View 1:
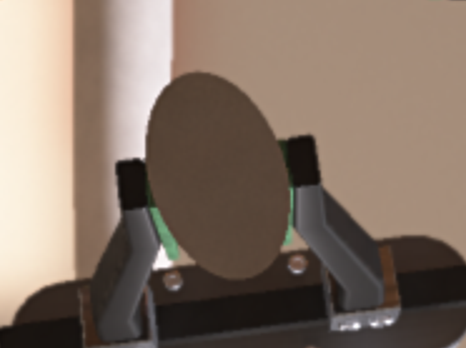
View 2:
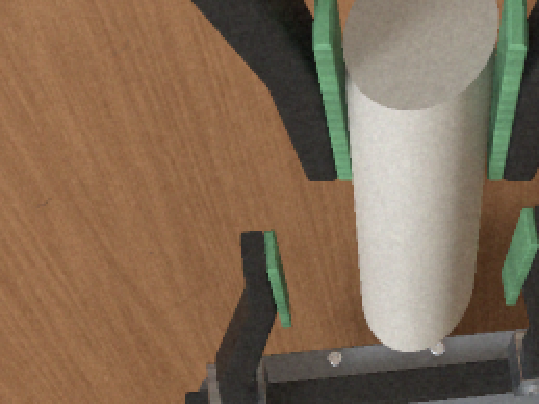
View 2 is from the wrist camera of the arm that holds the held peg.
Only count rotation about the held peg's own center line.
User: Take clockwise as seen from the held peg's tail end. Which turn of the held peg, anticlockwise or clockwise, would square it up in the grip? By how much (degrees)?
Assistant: anticlockwise, 10.6°

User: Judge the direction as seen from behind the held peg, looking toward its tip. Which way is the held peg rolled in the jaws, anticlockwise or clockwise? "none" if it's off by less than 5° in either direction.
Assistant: clockwise

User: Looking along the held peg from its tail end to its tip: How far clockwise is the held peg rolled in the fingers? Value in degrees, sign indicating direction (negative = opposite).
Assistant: 10.6

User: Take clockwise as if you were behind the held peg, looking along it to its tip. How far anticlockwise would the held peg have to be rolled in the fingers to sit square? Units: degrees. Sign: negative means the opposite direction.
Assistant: 10.6
